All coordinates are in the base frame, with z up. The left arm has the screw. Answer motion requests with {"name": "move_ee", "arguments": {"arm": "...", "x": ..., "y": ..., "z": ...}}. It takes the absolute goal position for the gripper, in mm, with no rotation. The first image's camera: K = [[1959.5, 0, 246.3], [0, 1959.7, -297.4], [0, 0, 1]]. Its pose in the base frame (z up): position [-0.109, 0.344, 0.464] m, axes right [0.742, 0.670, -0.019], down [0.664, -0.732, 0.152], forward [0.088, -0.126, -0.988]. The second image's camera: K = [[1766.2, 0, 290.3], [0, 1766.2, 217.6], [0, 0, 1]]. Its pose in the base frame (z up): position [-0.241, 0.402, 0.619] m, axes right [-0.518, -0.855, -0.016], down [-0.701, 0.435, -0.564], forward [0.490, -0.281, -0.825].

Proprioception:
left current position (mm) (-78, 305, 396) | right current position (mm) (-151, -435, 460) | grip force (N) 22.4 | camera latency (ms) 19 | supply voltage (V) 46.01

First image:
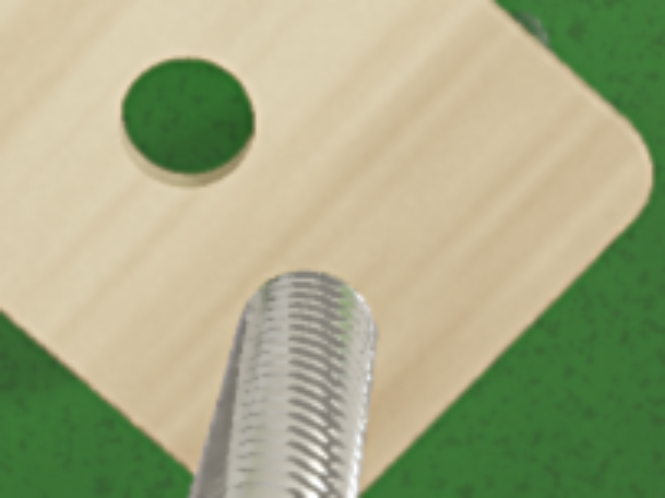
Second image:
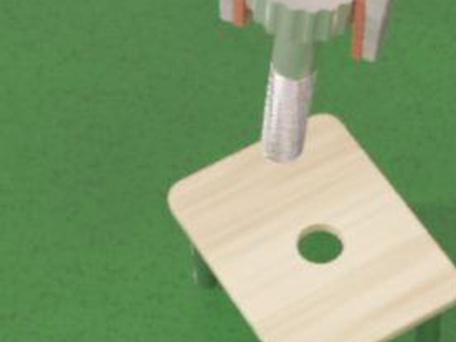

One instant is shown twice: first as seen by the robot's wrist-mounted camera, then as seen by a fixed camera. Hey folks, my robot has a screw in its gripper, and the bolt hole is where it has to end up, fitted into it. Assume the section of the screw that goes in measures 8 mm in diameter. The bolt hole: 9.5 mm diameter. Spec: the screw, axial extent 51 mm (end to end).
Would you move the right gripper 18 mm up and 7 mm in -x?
{"name": "move_ee", "arguments": {"arm": "right", "x": -158, "y": -435, "z": 478}}
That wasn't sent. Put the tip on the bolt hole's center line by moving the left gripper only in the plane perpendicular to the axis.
{"name": "move_ee", "arguments": {"arm": "left", "x": -86, "y": 302, "z": 396}}
